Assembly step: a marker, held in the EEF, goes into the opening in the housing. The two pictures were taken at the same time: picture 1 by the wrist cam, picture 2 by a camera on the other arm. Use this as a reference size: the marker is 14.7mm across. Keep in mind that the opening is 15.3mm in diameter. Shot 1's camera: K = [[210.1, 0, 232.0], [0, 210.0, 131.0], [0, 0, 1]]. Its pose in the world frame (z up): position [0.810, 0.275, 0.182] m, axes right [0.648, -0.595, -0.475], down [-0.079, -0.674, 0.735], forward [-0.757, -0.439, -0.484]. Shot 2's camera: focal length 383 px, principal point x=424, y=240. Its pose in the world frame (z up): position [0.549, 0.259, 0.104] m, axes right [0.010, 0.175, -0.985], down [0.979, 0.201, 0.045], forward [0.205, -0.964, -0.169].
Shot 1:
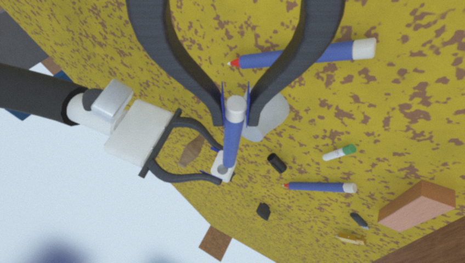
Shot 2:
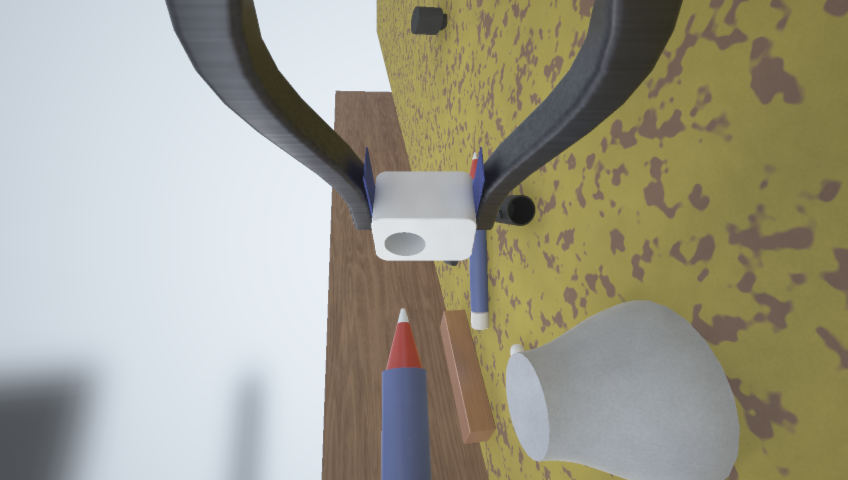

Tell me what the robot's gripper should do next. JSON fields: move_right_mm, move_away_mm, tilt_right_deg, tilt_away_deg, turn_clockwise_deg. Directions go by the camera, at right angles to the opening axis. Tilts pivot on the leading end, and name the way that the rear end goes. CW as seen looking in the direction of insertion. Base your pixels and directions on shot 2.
{"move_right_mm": -0.1, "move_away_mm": -10.1, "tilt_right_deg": -3, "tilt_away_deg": -6, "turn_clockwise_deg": 0}
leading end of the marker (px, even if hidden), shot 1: x=228, y=167
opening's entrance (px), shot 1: x=222, y=169
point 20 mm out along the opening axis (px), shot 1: x=221, y=164
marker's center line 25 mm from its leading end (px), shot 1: x=228, y=161
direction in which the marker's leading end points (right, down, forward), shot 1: [-0.06, 0.45, 0.89]
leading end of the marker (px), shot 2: x=403, y=309
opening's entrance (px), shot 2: x=405, y=244
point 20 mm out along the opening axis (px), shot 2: x=403, y=292
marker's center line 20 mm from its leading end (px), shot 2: x=404, y=366
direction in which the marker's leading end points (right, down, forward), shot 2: [-0.05, -0.87, 0.49]
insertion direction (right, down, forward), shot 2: [0.00, -0.81, 0.58]
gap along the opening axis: 0.0212 m
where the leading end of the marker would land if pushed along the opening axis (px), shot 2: x=404, y=259
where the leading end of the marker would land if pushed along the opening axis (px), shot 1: x=229, y=172
